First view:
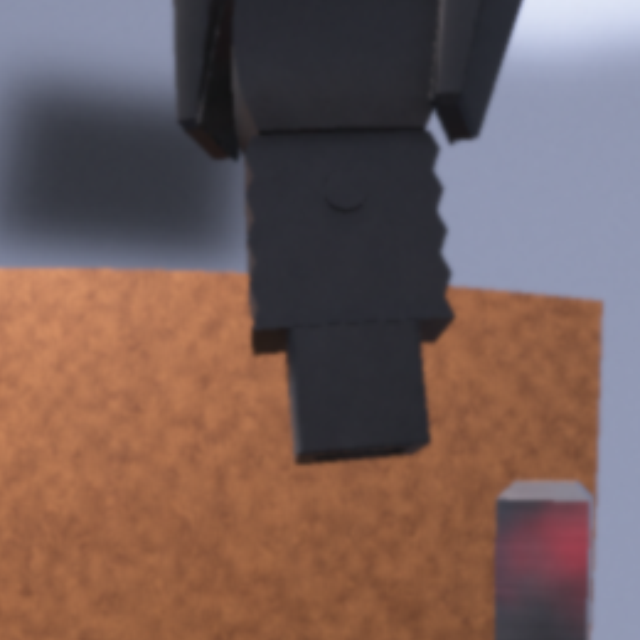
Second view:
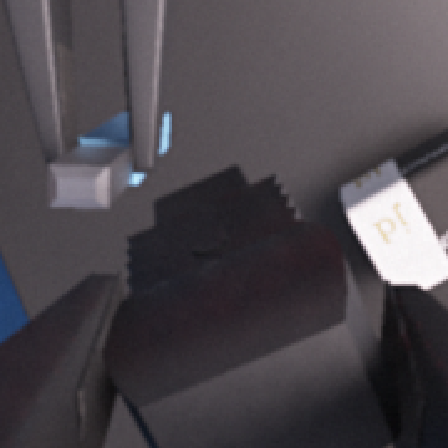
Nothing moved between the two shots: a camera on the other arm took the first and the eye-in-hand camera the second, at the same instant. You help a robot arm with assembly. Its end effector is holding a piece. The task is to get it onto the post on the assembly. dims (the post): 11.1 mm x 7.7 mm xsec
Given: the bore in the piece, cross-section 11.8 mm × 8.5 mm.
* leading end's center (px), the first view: (360, 455)
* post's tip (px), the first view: (546, 481)
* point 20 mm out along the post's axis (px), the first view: (549, 316)
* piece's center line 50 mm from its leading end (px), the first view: (335, 106)
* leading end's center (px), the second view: (210, 214)
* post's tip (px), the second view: (75, 188)
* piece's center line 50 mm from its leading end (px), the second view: (244, 335)
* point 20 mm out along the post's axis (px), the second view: (50, 209)
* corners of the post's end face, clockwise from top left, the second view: (56, 177), (95, 178), (95, 199), (56, 198)
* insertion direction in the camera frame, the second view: [0.01, -0.13, 0.99]
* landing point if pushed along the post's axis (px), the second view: (211, 211)
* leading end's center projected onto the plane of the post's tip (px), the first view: (359, 475)
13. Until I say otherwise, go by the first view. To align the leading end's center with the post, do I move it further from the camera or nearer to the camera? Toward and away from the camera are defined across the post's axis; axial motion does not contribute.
nearer
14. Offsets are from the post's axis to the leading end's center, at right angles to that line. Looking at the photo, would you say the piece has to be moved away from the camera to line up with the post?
No
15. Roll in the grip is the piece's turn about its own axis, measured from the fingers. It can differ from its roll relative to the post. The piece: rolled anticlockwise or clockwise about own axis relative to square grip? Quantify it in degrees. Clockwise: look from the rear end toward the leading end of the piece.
anticlockwise, 24°
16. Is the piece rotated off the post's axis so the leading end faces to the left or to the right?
right
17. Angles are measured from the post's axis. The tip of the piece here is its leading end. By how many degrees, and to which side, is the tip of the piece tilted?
7° to the right
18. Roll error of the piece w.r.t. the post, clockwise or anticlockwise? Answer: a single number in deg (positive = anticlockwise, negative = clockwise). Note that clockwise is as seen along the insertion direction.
24
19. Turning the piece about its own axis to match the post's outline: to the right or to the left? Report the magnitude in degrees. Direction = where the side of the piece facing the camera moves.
left, 24°
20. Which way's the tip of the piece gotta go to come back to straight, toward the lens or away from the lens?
Away
